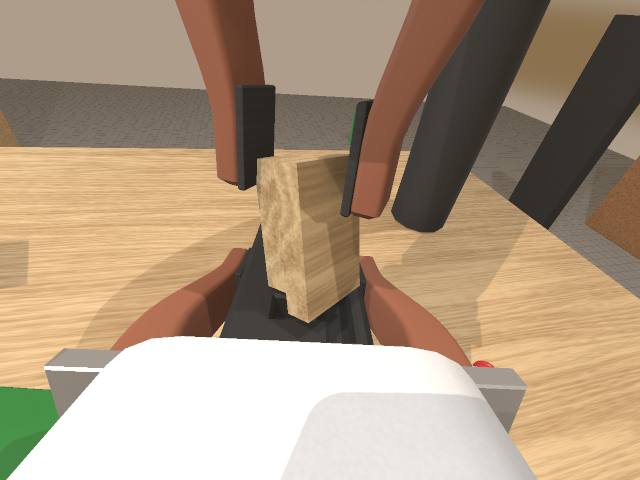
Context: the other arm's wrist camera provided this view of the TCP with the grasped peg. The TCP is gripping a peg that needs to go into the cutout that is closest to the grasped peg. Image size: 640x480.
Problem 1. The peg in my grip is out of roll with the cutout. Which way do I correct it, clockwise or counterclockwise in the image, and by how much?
Counterclockwise, by 41°.
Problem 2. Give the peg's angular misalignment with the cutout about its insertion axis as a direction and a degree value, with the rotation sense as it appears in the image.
clockwise 41 deg
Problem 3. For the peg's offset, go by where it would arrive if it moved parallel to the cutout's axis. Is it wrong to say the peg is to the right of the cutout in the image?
Yes
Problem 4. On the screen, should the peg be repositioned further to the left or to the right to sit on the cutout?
It should be repositioned further to the right.
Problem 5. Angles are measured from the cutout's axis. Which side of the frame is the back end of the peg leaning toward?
Left
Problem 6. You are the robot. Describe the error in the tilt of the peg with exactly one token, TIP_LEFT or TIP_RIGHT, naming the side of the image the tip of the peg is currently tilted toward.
TIP_RIGHT
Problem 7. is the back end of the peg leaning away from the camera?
yes
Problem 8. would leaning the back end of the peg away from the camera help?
no
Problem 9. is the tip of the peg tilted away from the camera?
no
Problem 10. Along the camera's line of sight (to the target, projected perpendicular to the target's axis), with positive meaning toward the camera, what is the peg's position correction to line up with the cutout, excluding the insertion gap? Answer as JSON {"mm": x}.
{"mm": 2.7}
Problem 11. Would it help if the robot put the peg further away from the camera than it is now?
No
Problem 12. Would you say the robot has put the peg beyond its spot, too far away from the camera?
Yes
